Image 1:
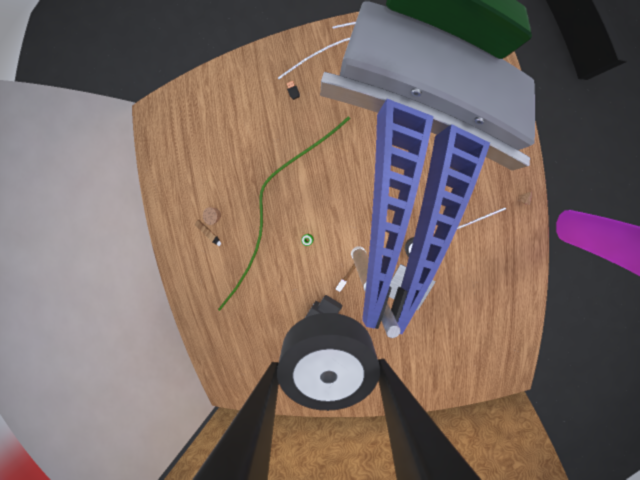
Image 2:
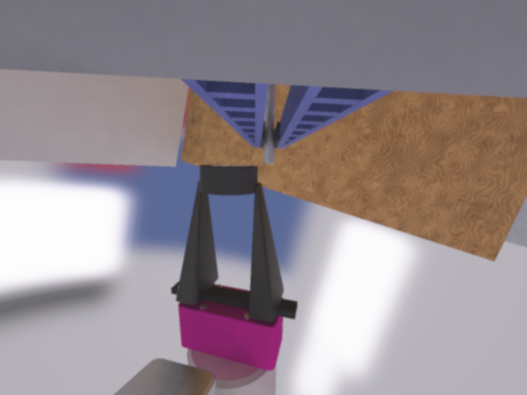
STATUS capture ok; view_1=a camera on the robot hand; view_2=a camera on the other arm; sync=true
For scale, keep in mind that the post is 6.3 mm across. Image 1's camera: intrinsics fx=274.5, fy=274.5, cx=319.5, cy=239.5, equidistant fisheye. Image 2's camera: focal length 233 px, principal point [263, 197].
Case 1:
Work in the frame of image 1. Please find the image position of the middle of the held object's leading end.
[327, 351]
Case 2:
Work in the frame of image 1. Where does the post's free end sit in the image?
[393, 332]
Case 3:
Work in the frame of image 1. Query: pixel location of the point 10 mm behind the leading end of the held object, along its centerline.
[328, 365]
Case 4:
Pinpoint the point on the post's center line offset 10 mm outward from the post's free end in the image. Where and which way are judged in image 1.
[399, 346]
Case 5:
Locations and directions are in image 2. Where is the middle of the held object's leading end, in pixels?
[229, 165]
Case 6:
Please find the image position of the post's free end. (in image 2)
[268, 163]
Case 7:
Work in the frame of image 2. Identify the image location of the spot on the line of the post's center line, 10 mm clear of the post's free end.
[268, 179]
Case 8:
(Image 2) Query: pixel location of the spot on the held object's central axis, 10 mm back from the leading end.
[229, 180]
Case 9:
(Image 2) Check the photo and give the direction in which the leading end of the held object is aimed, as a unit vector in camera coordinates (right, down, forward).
[0.03, -0.99, -0.17]
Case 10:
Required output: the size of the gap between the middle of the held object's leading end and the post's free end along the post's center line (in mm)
2.6
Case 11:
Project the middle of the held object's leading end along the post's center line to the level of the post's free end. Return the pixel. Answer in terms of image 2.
[229, 161]
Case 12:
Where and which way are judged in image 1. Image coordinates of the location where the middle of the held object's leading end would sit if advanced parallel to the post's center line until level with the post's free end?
[327, 347]
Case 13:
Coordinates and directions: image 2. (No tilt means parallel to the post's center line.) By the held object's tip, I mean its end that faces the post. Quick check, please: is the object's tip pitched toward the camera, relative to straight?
No
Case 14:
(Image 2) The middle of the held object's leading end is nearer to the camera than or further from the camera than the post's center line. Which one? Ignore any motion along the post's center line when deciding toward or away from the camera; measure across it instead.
further
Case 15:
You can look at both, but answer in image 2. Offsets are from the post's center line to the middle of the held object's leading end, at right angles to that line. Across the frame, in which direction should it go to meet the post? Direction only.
right
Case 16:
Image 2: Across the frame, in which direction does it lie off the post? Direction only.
left
